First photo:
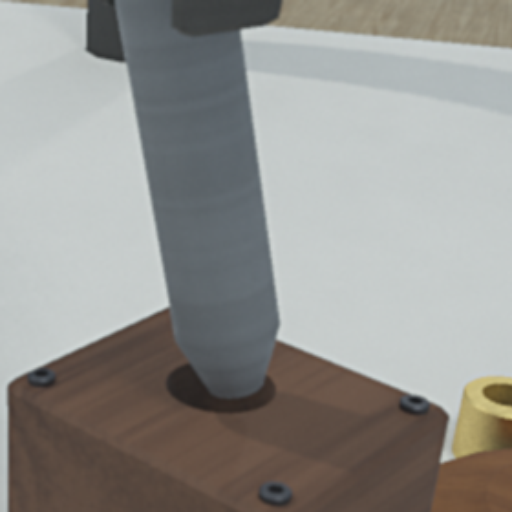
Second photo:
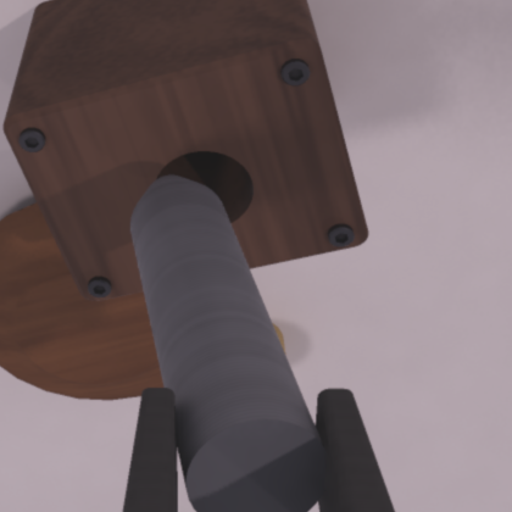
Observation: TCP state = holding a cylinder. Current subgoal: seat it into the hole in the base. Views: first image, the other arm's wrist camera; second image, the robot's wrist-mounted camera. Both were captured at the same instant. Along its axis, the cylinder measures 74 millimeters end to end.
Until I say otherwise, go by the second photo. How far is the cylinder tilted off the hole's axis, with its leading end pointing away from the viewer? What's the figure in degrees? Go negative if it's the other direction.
9
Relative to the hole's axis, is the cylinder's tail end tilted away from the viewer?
no
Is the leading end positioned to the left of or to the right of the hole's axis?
left
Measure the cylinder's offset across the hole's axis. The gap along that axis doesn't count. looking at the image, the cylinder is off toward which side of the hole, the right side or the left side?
the left side
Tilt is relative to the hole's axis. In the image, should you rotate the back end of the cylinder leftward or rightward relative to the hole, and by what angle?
Leftward, 9°
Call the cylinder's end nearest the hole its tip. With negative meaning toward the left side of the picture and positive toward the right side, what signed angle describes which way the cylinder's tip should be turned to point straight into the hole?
+9°
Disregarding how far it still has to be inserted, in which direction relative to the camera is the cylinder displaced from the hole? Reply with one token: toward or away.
toward
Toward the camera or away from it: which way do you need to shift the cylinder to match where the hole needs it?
Away
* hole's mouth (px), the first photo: [220, 385]
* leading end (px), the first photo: [235, 385]
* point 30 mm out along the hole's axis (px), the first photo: [235, 230]
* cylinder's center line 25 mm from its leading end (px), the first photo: [215, 252]
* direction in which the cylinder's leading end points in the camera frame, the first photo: [0.22, 0.86, 0.46]
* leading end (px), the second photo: [169, 196]
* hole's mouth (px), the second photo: [203, 191]
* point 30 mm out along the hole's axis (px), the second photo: [209, 297]
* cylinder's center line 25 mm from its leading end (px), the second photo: [191, 264]
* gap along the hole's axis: 4 mm
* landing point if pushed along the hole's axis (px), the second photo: [169, 184]
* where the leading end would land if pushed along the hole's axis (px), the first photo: [233, 404]
